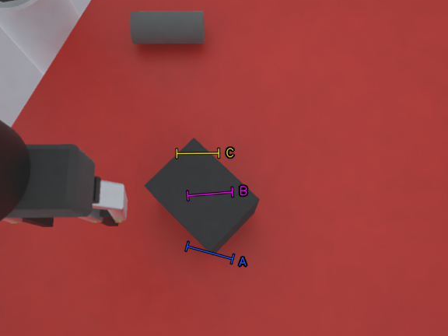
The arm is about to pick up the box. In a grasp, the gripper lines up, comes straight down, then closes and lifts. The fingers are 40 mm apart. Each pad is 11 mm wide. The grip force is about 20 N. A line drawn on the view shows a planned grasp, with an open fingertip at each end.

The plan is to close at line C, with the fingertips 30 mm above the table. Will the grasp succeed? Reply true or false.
false
